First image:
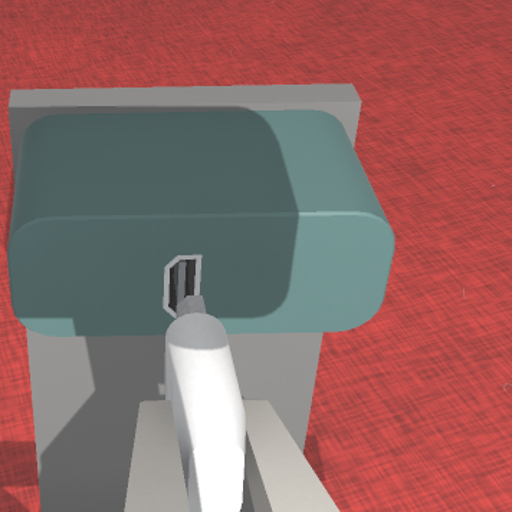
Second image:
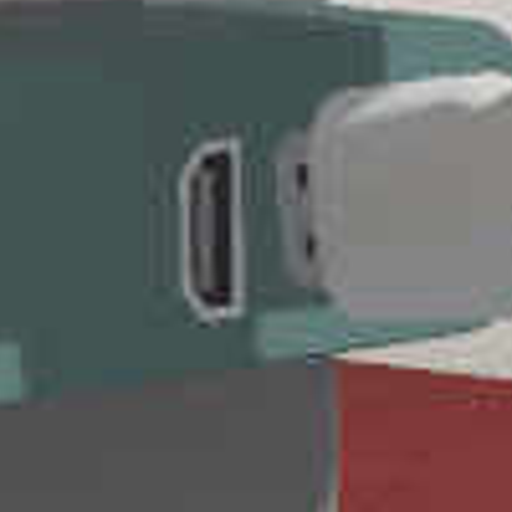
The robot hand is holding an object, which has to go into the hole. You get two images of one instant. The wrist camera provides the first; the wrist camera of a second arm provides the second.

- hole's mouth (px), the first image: [181, 287]
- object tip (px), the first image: [188, 327]
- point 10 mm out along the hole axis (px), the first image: [186, 325]
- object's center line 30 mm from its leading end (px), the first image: [211, 457]
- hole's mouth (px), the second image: [211, 230]
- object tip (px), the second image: [297, 210]
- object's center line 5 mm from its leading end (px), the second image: [331, 208]
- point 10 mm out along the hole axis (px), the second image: [275, 242]
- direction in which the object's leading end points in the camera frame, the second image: [-0.60, 0.16, 0.78]
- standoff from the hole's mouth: 13.7 mm
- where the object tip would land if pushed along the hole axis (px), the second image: [209, 195]
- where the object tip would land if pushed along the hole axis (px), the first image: [181, 274]

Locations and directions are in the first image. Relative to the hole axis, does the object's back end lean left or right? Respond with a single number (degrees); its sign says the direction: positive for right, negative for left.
1

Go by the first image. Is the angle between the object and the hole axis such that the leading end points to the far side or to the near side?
far side

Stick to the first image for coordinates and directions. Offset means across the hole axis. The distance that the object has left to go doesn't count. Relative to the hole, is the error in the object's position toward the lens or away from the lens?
Toward the lens

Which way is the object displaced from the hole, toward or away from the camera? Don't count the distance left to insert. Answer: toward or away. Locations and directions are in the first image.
toward

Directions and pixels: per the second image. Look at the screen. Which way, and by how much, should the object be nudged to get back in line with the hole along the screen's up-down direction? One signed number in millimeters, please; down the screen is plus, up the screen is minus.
+3.2 mm

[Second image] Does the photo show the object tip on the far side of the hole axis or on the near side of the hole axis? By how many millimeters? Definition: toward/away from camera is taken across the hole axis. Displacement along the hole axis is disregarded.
near side, 1.0 mm

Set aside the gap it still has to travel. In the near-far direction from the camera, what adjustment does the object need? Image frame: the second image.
Move it farther from the camera.
